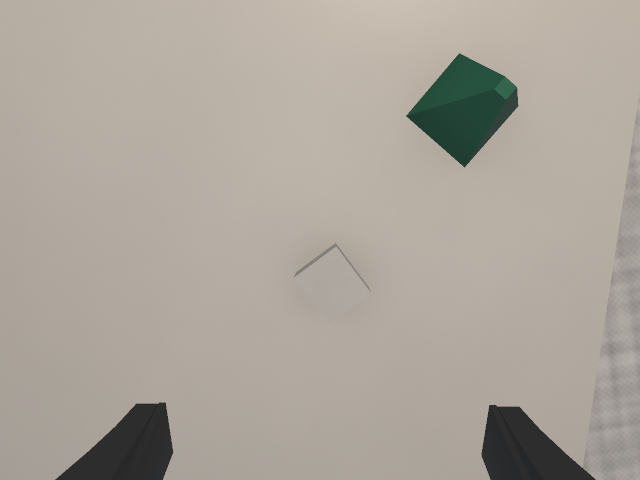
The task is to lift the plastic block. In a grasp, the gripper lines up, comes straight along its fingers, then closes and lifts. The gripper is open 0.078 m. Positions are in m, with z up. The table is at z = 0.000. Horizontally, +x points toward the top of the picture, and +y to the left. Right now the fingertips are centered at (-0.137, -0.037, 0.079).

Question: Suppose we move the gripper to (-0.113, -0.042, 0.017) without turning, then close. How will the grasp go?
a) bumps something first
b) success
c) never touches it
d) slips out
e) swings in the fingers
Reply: c

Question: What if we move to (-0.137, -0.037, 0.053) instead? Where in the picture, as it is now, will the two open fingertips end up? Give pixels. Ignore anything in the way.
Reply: (198, 383) and (456, 385)

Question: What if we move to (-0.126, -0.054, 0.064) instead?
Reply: (248, 362) and (531, 363)
